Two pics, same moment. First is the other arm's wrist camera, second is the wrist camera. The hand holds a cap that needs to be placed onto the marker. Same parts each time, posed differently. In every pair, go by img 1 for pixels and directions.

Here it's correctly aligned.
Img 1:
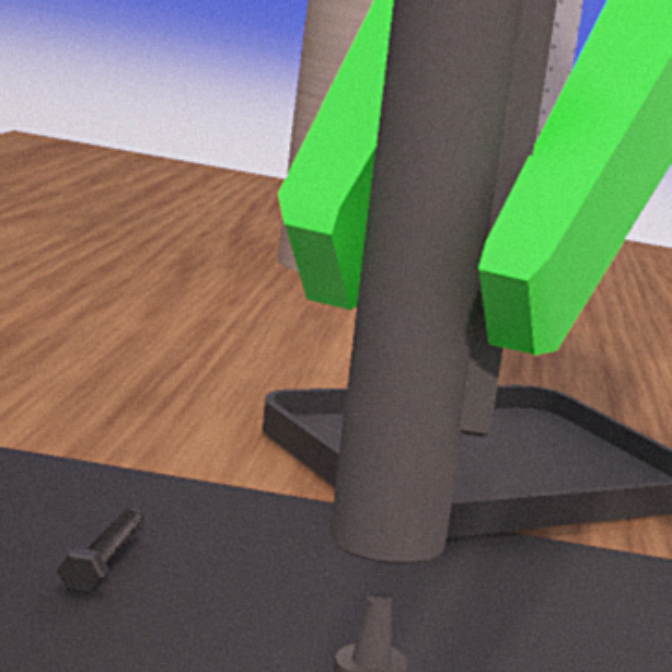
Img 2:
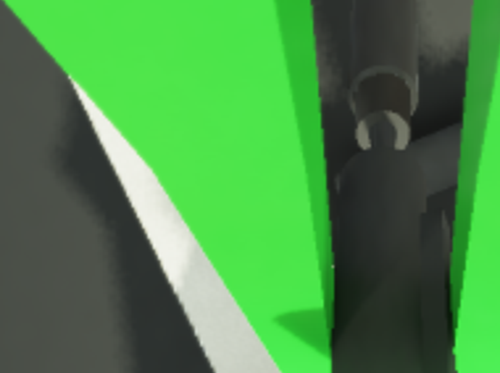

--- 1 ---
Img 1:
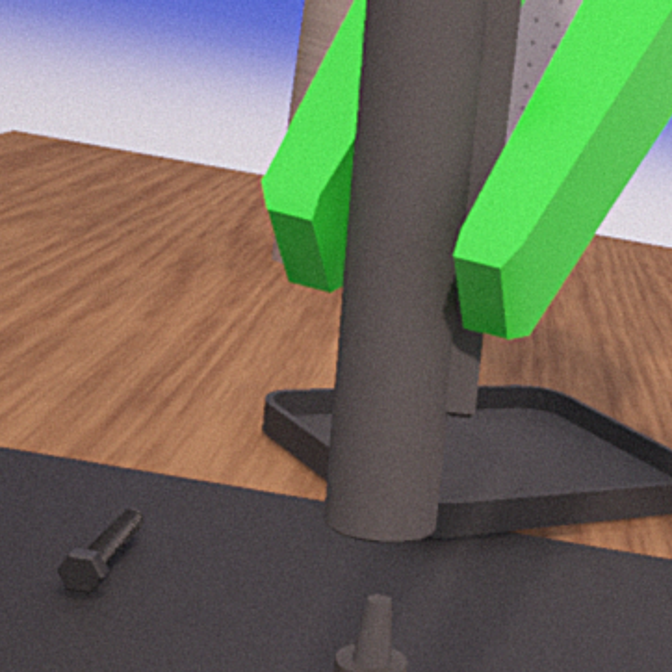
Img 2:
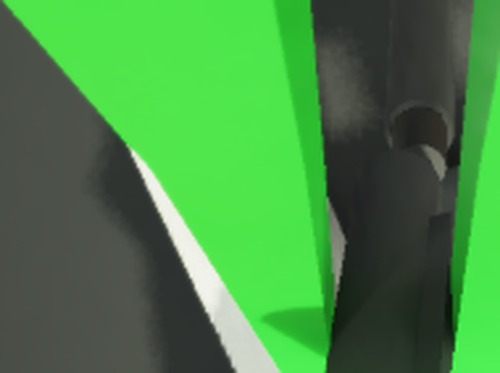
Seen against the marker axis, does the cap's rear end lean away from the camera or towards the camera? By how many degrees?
2° away
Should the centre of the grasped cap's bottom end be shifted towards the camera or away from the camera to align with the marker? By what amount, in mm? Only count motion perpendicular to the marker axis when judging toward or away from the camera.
4.2 mm towards
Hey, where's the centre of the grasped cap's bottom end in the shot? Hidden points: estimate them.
(379, 525)

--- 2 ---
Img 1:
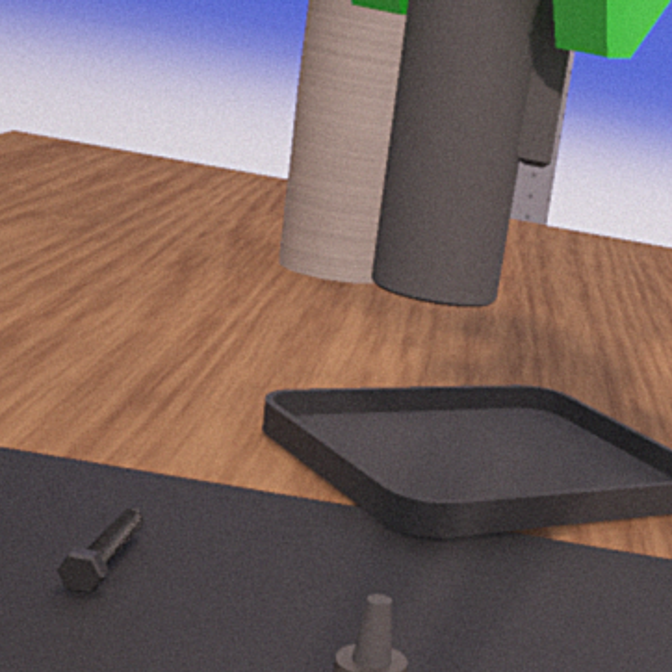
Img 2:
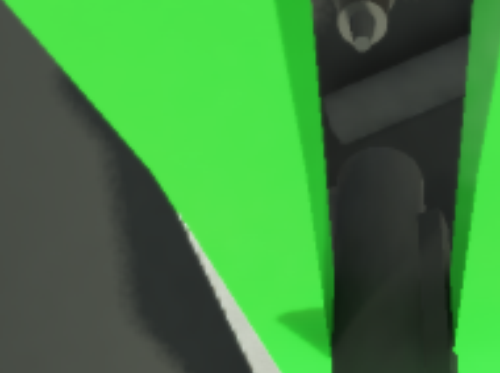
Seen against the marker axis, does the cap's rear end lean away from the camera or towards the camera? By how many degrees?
0°
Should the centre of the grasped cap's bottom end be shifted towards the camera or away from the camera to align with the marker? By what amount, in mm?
3.9 mm away
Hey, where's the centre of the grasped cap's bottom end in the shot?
(433, 291)
